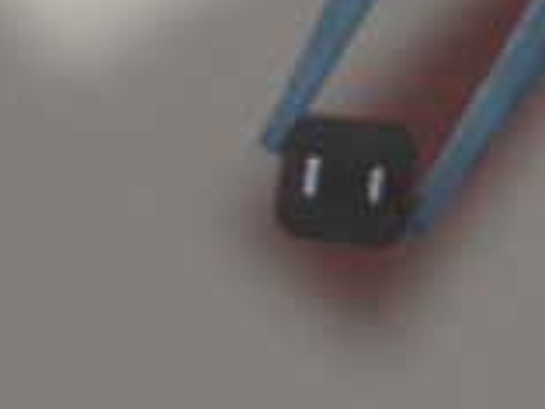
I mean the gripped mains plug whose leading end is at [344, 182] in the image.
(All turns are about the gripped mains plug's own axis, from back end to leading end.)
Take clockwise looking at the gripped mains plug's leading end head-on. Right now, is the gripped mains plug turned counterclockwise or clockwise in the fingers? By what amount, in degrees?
24.1° counterclockwise

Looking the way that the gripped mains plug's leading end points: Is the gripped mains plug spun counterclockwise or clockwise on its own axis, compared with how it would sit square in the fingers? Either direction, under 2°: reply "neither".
Clockwise

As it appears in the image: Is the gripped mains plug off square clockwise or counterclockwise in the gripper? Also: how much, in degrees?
24.1° counterclockwise

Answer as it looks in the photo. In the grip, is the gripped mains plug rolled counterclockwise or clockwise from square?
Counterclockwise
